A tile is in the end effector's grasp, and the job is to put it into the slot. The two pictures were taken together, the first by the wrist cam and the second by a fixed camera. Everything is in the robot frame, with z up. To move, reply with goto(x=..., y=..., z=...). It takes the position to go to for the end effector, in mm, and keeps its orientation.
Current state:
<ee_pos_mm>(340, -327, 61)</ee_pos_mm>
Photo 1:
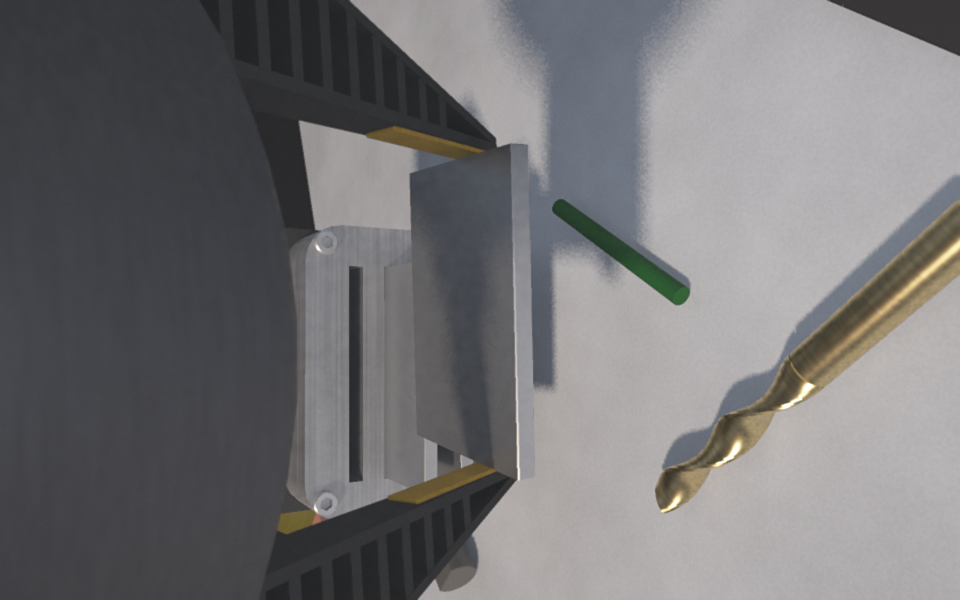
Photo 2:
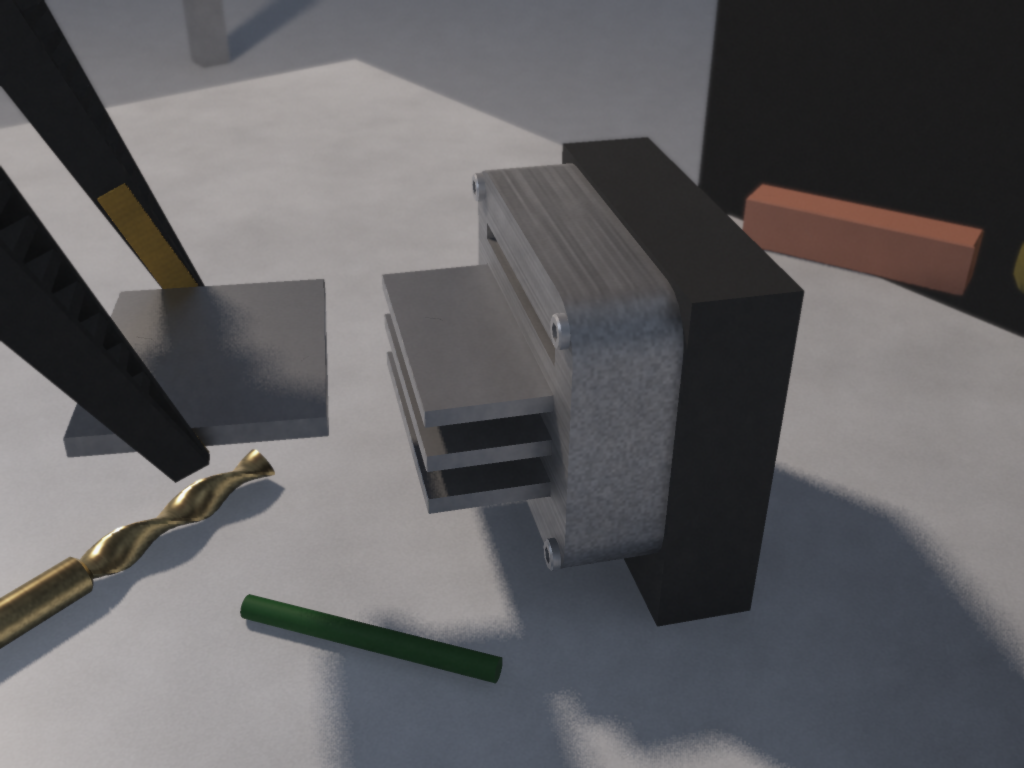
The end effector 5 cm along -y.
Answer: goto(x=340, y=-377, z=61)
